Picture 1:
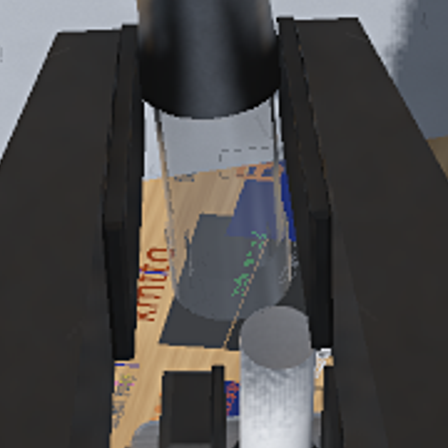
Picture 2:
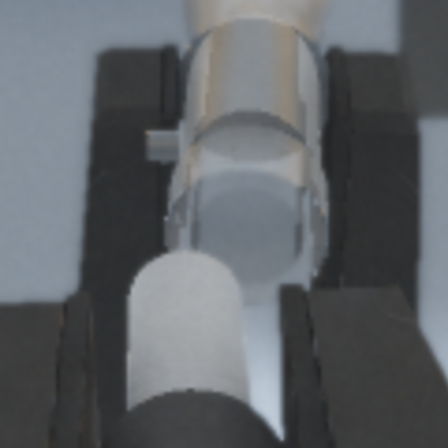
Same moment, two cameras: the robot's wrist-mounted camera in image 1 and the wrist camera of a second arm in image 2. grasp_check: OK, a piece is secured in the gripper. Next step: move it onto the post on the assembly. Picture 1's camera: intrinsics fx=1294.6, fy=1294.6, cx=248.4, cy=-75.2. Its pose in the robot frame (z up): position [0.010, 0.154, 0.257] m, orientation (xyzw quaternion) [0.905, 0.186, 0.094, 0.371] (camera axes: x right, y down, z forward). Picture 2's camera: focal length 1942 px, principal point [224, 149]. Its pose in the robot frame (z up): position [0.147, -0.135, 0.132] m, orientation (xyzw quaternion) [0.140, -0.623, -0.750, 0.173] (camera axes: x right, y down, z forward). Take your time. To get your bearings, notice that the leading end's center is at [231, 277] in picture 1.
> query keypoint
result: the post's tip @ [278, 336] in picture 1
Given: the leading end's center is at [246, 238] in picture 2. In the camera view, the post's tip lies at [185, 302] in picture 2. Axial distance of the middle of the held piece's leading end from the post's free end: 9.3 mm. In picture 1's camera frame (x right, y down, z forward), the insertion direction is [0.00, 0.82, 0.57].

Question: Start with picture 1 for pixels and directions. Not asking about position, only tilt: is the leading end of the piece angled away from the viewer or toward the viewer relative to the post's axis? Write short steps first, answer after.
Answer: Leading end at [231, 277]
30 mm back along its center line: [211, 79]
If it were straight, that would be at [229, 98]
The difference has a component of 20.6 px away from the viewer
At about 5.98 px/mm, that's 20.6 / 5.98 = 3.4 mm
Its rear end leans asin(3.4 / 30) = 7° that way, so its leading end points toward the viewer
Final answer: Toward

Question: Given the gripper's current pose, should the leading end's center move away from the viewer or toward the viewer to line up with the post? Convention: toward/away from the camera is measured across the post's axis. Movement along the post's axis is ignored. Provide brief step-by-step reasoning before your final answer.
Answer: Leading end at [231, 277], post at [278, 336]
Gap along the axis ≈ 9.3 mm
Pushed straight on, it lands at [232, 325]
Its miss has a component of 11.3 px away from the viewer
Scale that way ≈ 6.45 px/mm
Offset = 11.3 / 6.45 = 1.8 mm
Final answer: Toward

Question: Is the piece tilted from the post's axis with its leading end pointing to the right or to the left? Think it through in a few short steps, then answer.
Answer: Leading end at [231, 277]
30 mm back along its center line: [211, 79]
If it were straight, that would be at [229, 98]
The difference has a component of 18.9 px to the left
At about 8.87 px/mm, that's 18.9 / 8.87 = 2.1 mm
Its rear end leans asin(2.1 / 30) = 4° that way, so its leading end points to the right
Final answer: Right

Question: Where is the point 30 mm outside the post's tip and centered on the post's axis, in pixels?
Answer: [281, 169]

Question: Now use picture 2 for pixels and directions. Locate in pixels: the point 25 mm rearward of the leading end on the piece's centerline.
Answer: [251, 116]

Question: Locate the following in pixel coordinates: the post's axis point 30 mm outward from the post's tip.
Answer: [180, 176]

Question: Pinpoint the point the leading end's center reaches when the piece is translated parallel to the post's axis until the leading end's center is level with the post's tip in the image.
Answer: [251, 280]
